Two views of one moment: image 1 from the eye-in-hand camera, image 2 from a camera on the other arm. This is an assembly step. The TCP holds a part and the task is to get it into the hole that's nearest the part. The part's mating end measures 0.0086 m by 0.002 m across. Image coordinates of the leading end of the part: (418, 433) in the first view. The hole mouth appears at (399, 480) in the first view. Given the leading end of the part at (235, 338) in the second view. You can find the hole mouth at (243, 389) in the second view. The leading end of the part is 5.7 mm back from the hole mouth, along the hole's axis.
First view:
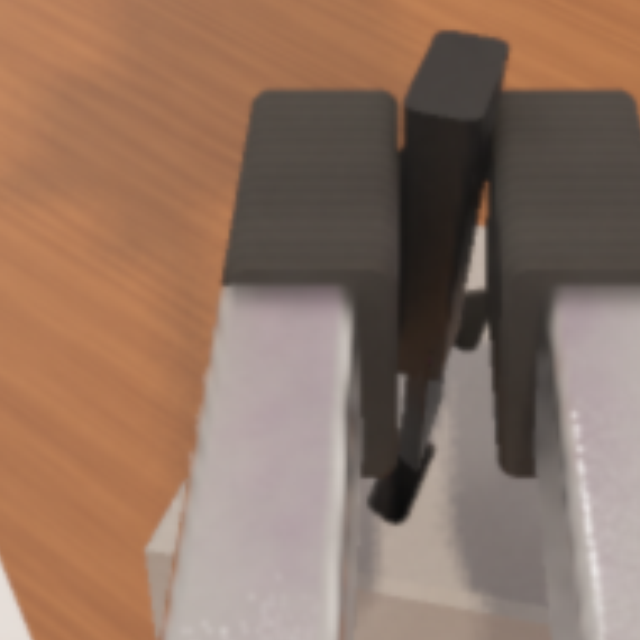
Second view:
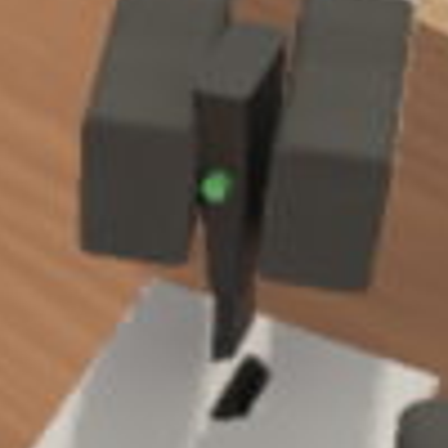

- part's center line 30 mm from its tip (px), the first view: (455, 98)
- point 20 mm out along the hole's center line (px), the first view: (396, 271)
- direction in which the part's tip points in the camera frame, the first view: [-0.08, 0.82, 0.57]
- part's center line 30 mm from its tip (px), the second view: (240, 77)
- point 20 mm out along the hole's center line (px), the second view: (265, 236)
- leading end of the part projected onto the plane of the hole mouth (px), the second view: (229, 379)
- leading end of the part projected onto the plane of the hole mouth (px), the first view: (418, 489)

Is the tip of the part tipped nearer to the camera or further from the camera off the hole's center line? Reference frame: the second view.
nearer

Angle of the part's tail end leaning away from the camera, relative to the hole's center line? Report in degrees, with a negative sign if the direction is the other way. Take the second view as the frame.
2.2

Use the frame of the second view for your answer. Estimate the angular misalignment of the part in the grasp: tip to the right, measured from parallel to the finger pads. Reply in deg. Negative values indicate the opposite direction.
4.8

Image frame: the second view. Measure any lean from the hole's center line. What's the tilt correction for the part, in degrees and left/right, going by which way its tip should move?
5.3° left

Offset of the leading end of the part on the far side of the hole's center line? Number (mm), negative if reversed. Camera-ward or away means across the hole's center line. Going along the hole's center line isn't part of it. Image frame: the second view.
1

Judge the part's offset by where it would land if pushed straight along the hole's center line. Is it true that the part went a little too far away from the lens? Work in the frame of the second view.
Yes

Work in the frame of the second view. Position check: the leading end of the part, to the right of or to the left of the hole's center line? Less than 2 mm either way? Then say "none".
none

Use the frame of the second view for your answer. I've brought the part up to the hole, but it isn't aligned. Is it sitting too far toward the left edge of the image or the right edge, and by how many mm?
The left edge, 1 mm

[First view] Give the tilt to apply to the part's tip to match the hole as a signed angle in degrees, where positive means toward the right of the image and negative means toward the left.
+5.3°

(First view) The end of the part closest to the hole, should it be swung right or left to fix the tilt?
It should be swung right.
